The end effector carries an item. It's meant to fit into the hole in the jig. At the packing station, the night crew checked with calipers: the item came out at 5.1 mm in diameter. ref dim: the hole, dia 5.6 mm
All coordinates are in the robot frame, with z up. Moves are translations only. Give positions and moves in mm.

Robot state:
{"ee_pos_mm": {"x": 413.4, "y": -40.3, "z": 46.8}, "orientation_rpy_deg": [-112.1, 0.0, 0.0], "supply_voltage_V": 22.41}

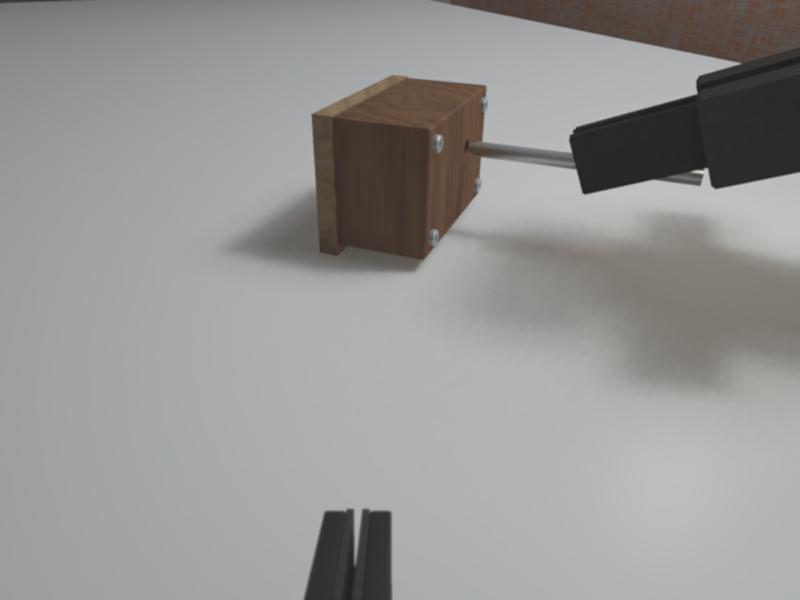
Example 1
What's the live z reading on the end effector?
46.8 mm
